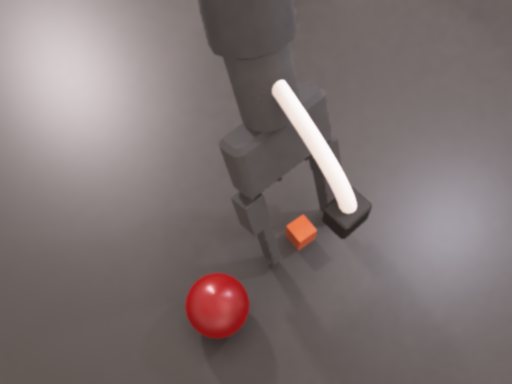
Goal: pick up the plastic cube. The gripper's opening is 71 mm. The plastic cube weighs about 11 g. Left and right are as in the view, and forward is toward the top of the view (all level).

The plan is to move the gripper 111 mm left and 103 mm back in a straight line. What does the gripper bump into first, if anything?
The plastic cube
